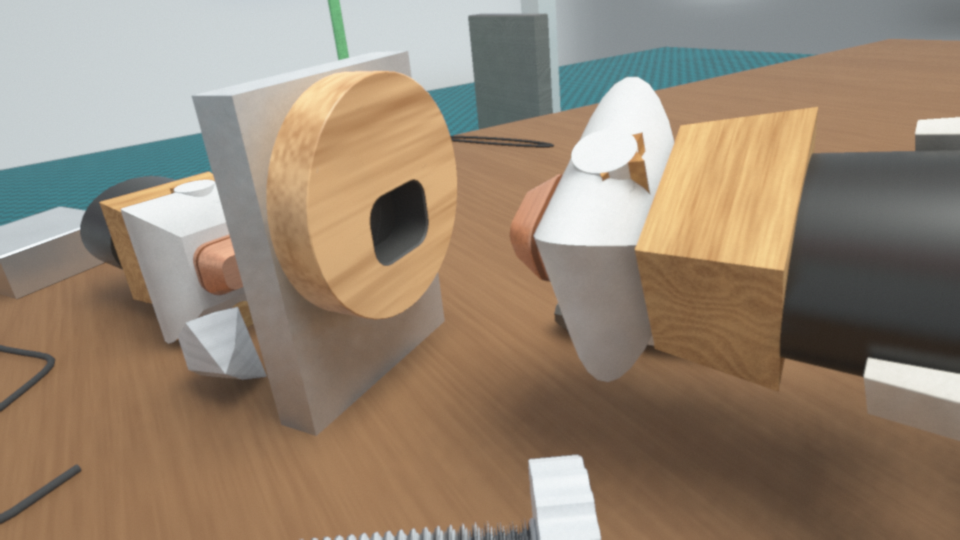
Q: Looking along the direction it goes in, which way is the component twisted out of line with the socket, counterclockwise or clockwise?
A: It's twisted 26° counterclockwise out of line.

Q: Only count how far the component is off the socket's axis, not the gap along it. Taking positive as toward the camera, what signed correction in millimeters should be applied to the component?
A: +1.3 mm

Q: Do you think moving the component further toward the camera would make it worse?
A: No

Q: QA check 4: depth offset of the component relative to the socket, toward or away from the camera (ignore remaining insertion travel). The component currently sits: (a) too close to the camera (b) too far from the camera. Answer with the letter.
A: b

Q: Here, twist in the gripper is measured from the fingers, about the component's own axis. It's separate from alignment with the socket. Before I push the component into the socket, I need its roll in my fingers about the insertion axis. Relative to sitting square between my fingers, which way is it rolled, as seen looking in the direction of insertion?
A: Clockwise

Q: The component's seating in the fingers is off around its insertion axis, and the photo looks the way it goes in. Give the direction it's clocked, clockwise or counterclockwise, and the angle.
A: clockwise, 9°

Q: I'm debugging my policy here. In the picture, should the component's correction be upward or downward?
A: Downward

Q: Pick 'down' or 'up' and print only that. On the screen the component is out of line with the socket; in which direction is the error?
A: up
